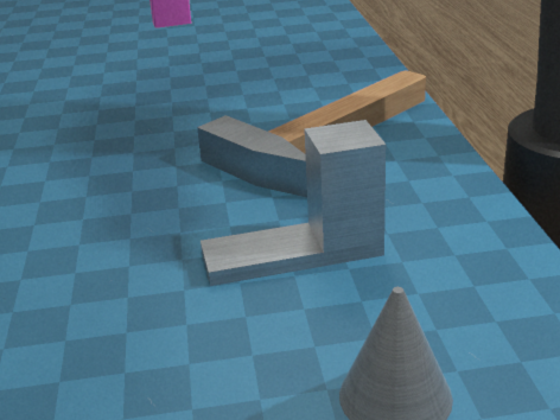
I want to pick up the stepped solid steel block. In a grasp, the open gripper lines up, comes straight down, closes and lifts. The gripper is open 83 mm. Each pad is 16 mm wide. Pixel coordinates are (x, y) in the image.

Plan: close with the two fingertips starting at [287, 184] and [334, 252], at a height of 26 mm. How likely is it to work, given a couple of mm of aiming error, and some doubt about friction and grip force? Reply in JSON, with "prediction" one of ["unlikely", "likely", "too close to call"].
{"prediction": "too close to call"}
